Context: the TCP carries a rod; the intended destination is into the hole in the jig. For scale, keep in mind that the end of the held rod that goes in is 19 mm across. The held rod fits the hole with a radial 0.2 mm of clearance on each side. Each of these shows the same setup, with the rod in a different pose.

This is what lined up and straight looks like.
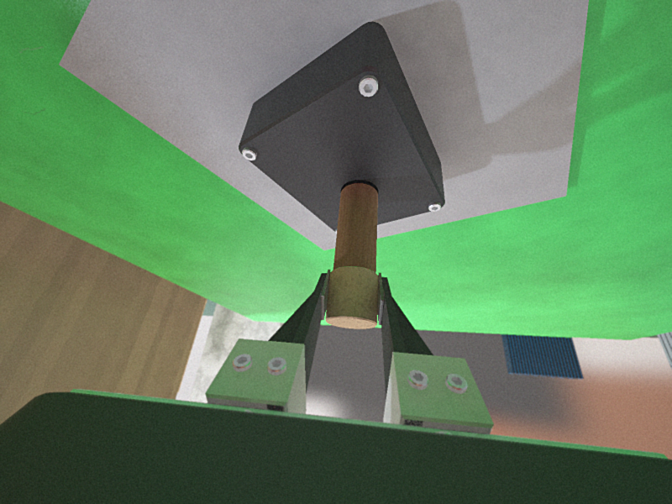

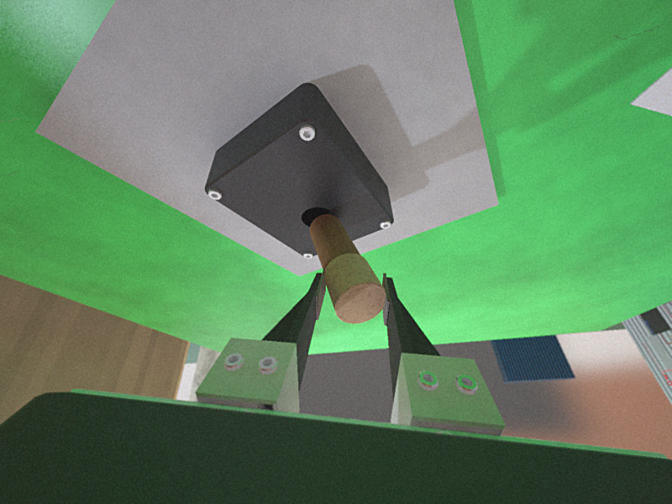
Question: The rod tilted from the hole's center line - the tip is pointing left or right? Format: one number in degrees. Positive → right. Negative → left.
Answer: -11.4
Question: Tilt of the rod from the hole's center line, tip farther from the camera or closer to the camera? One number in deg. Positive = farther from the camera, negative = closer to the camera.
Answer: 26.2
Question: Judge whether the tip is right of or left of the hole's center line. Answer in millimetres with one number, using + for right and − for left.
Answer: 4.1
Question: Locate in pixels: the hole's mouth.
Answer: (318, 218)
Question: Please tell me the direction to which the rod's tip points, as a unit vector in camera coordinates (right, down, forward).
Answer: [-0.25, -0.52, 0.82]
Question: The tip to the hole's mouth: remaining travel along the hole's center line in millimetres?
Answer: 3.7 mm

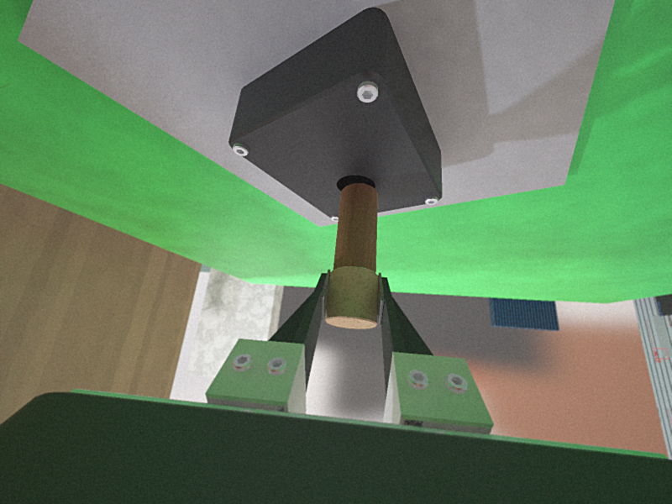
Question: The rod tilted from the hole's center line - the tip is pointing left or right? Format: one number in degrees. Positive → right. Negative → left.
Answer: -0.2
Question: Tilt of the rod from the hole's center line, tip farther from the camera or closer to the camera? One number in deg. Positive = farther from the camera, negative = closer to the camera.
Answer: 9.1
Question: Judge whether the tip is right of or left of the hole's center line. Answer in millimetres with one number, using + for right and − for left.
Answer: 2.1
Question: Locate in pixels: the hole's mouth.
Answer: (355, 186)
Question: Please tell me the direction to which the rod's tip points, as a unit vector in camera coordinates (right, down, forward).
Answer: [0.09, -0.90, 0.44]
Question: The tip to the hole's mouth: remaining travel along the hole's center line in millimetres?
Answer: 1.3 mm

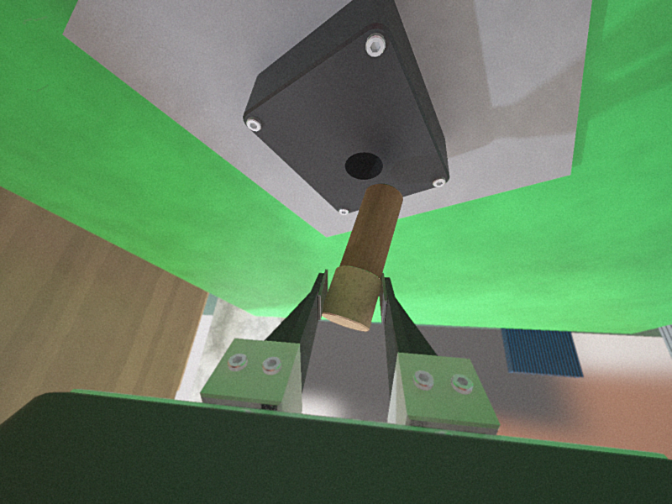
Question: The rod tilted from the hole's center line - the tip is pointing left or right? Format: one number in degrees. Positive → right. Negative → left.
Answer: 13.7
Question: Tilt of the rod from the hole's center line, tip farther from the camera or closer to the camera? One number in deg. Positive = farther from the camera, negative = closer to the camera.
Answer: -1.9
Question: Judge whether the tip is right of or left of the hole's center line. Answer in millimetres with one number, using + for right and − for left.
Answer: 11.1
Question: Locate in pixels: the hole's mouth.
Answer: (363, 166)
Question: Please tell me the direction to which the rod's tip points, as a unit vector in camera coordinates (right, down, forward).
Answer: [0.32, -0.88, 0.36]
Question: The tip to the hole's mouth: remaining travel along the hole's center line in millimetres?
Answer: 13.2 mm

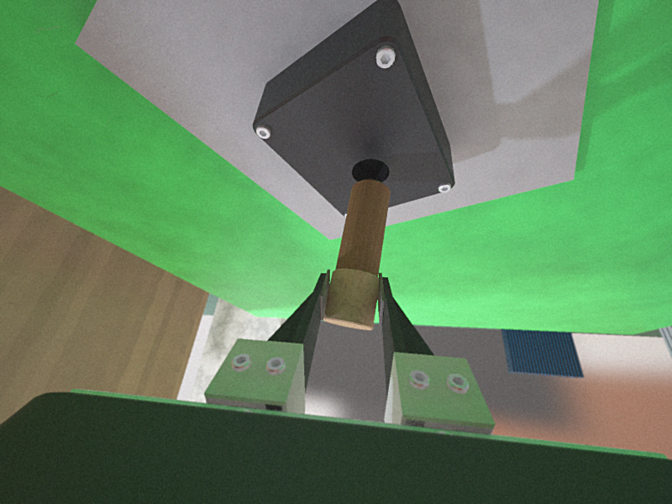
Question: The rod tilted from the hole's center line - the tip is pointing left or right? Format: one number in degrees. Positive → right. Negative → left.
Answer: 6.5
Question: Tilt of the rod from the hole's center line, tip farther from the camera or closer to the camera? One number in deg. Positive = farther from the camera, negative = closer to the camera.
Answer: -5.8
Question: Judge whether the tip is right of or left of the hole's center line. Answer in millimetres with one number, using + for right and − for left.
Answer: 0.8
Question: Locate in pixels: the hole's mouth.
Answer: (370, 172)
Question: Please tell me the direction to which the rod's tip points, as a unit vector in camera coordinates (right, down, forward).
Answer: [0.19, -0.92, 0.33]
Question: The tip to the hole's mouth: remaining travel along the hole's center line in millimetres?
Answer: 11.6 mm

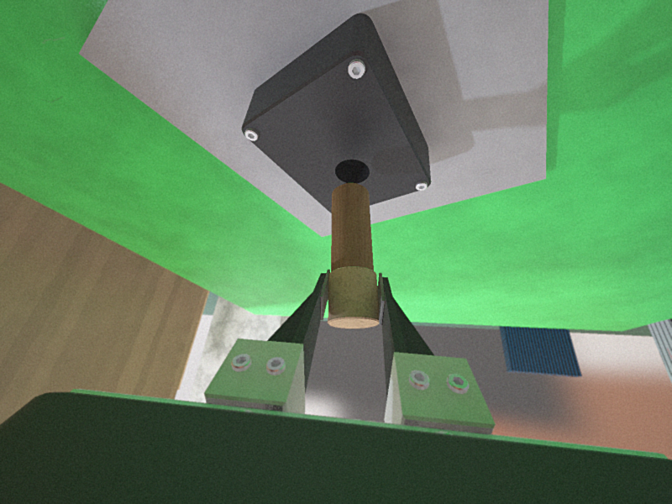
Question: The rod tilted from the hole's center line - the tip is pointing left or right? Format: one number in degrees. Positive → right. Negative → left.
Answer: -5.0
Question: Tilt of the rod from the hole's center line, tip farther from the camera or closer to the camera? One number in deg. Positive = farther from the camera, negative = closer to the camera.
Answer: 0.1
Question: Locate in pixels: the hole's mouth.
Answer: (352, 172)
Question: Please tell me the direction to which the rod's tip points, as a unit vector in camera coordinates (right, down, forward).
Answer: [0.00, -0.90, 0.44]
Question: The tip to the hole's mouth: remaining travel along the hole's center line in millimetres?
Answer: 18.0 mm

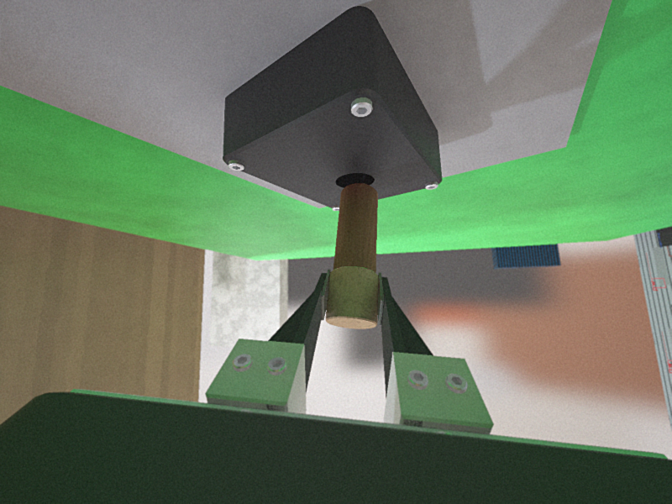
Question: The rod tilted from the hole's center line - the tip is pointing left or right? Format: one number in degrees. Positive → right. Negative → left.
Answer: 5.0
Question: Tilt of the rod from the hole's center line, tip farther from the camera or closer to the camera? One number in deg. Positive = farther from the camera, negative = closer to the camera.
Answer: 18.1
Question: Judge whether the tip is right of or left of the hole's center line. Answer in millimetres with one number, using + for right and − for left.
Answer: 2.1
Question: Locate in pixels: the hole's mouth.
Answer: (354, 181)
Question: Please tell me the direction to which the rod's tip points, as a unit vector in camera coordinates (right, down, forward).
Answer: [0.09, -0.90, 0.44]
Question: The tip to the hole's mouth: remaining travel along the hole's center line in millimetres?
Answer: 4.0 mm

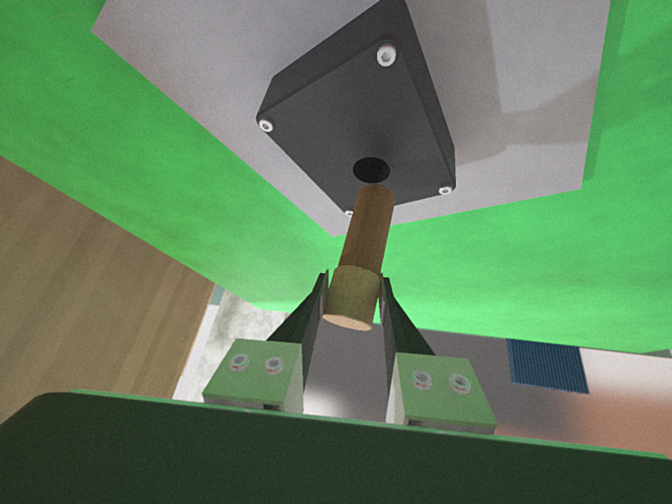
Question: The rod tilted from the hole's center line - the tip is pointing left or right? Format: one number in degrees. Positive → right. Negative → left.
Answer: 5.8
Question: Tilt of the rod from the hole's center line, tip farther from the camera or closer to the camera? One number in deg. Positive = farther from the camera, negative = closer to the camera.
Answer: -0.3
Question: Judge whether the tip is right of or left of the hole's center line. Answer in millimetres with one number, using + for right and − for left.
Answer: 4.5
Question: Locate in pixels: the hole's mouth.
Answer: (371, 171)
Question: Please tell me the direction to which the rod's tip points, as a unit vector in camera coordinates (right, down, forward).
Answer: [0.25, -0.88, 0.41]
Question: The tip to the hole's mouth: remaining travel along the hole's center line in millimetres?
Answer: 12.2 mm
